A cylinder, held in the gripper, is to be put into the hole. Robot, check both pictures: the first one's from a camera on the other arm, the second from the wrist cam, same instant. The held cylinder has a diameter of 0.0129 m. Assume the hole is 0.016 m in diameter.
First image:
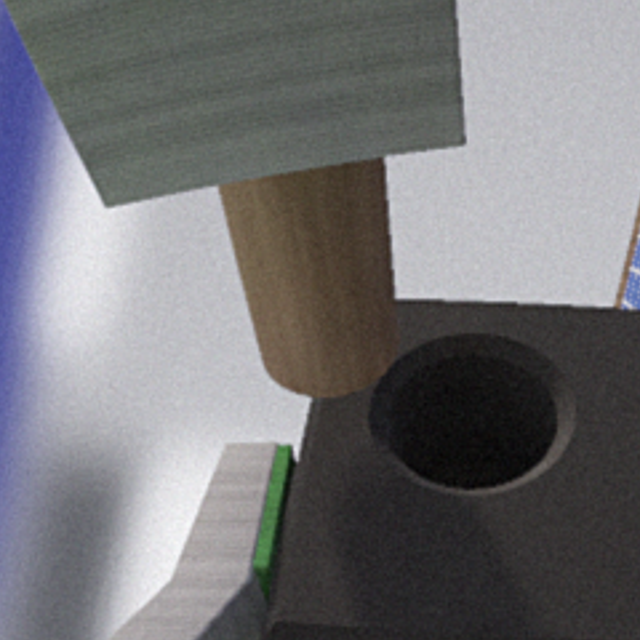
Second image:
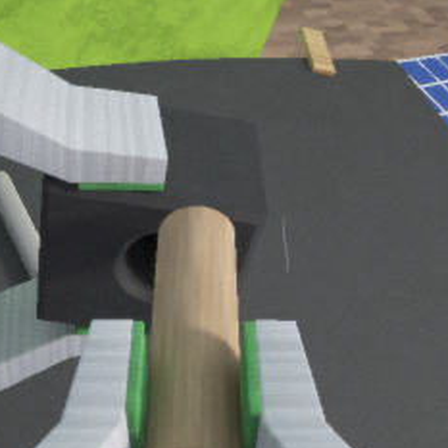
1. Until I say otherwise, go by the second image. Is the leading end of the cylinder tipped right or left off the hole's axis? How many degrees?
0.6 degrees right
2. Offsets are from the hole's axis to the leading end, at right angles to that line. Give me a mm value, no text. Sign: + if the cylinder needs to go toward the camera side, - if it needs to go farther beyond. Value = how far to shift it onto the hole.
-12.5
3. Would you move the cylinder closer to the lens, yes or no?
No
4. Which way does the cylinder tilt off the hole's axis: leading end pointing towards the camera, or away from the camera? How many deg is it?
1.7 degrees towards
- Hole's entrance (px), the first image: (471, 408)
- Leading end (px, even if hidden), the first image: (331, 351)
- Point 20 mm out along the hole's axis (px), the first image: (465, 242)
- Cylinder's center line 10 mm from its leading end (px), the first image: (317, 273)
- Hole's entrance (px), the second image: (164, 269)
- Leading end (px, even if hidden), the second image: (196, 231)
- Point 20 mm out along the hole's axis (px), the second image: (160, 351)
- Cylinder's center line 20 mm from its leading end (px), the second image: (194, 319)
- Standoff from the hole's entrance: 3.5 mm
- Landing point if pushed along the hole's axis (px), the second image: (196, 218)
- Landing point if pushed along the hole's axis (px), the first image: (336, 375)
